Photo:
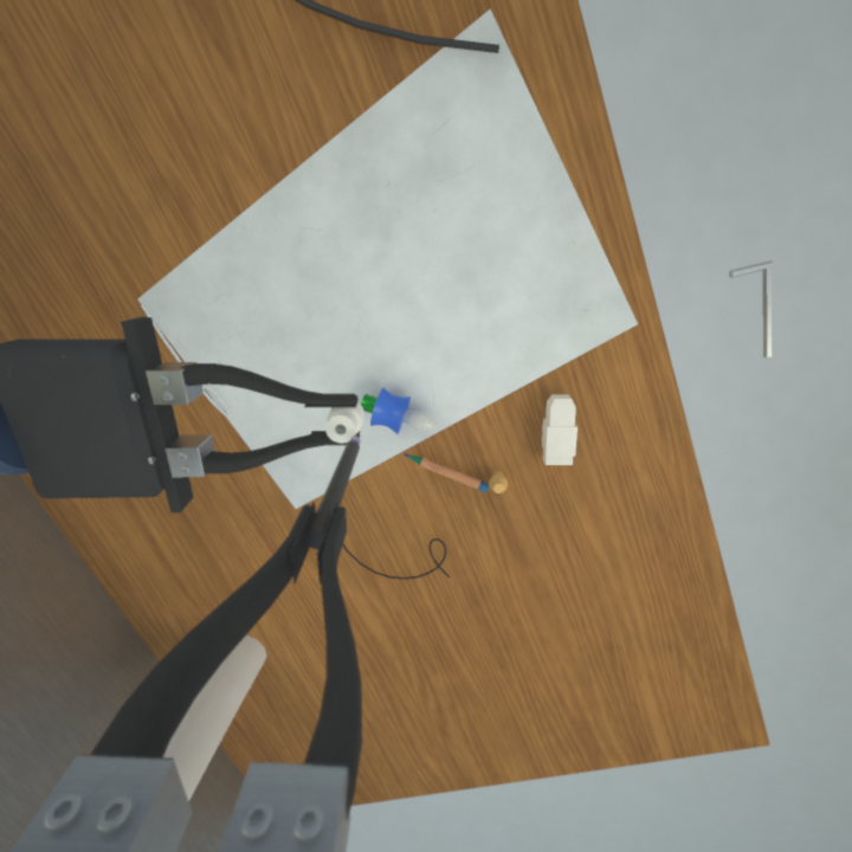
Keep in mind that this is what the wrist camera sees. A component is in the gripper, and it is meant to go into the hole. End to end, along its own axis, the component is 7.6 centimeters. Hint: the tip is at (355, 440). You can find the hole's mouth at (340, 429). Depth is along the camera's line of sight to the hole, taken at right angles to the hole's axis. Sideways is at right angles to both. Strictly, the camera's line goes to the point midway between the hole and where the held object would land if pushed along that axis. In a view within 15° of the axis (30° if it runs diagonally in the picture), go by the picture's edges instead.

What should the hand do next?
Swing the component's tail end 2.5 deg closer to the camera, pivoting on its tip. Move the component 9 mm left and 1 mm closer to the camera. Then slide it straight in.

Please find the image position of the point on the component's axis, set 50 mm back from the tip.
(333, 496)

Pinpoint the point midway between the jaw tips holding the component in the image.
(326, 516)

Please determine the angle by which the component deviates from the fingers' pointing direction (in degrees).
0.0 deg

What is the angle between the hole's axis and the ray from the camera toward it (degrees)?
25.0 deg

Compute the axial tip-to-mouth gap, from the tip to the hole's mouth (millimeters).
4 mm

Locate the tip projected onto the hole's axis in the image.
(339, 432)

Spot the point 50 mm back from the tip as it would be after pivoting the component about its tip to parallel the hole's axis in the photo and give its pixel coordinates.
(337, 493)
